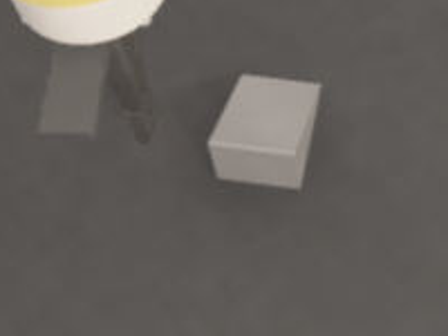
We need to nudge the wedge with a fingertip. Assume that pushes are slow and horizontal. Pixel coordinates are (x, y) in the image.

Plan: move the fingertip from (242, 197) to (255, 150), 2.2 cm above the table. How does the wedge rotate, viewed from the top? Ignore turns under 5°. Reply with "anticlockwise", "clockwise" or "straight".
straight
